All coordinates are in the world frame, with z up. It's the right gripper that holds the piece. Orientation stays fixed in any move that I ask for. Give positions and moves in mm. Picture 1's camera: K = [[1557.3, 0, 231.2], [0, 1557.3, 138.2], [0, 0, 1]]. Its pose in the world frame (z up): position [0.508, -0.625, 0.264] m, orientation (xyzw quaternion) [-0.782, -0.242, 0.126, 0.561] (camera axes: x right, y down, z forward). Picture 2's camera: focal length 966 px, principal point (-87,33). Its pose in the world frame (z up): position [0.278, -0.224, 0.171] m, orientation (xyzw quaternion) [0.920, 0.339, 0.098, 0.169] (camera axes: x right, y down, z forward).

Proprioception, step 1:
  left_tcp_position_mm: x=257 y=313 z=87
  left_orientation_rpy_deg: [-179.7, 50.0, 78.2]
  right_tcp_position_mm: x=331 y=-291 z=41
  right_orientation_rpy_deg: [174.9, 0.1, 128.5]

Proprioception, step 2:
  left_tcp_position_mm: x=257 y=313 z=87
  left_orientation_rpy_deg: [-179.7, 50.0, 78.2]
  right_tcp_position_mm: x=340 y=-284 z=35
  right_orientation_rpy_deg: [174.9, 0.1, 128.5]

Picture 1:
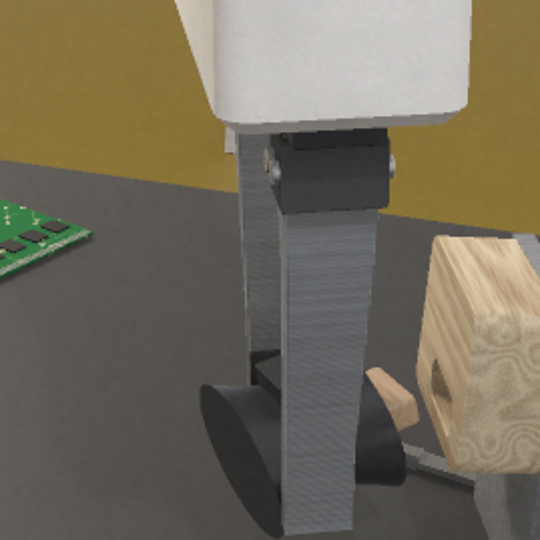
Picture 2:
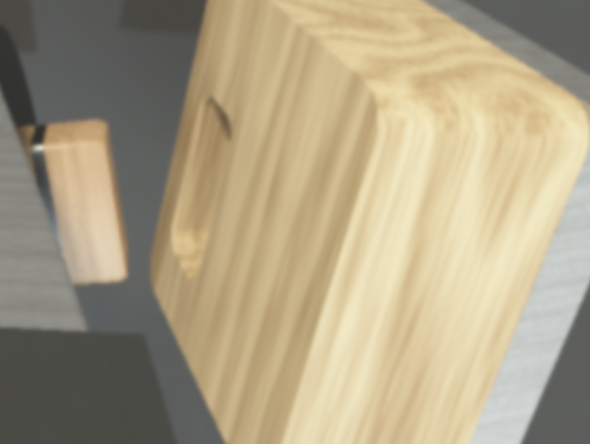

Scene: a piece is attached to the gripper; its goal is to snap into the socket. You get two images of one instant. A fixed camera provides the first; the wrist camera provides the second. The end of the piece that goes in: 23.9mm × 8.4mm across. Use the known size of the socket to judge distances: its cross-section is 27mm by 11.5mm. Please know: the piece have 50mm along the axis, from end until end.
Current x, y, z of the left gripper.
x=257 y=313 z=87
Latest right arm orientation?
[174.9, 0.1, 128.5]
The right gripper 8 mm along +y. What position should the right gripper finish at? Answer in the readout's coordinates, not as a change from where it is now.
x=340 y=-276 z=35
